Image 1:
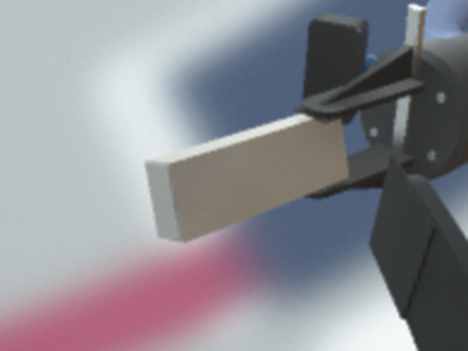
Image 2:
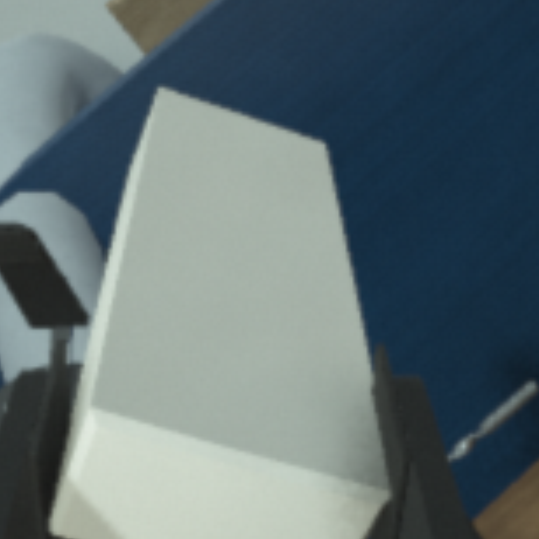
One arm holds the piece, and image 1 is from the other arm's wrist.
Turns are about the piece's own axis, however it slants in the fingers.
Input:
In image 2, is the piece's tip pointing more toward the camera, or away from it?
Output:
Away
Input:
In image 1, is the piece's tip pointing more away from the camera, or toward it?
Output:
Toward
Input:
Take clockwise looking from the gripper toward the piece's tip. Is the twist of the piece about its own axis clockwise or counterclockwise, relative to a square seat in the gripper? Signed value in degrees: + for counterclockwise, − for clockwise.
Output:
-19
